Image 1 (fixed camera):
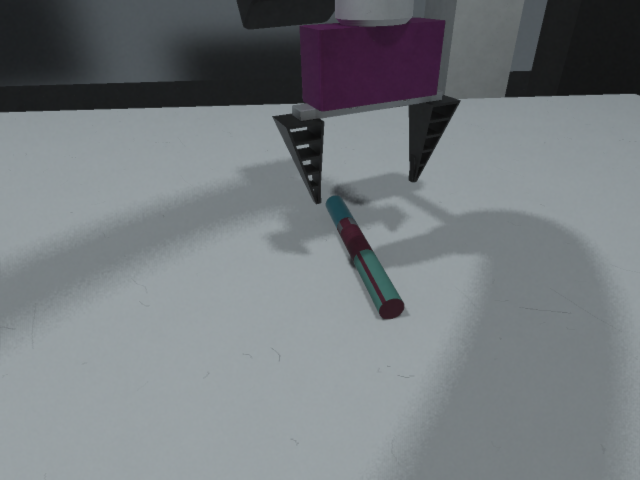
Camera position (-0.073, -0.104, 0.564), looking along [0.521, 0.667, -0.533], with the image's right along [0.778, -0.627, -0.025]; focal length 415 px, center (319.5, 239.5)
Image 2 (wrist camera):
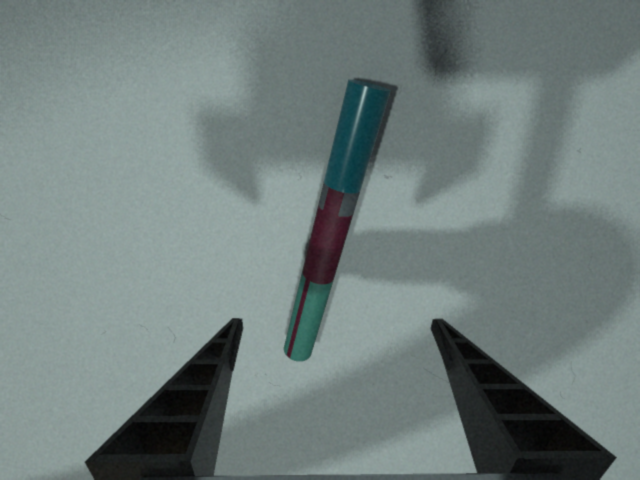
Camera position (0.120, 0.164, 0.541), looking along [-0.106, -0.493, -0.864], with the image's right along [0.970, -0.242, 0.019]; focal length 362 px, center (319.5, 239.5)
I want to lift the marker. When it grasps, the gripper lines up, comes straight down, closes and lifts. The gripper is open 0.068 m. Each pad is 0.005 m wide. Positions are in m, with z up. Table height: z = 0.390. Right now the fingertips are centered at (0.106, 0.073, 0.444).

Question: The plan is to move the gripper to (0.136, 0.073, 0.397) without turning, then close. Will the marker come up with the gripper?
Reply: No
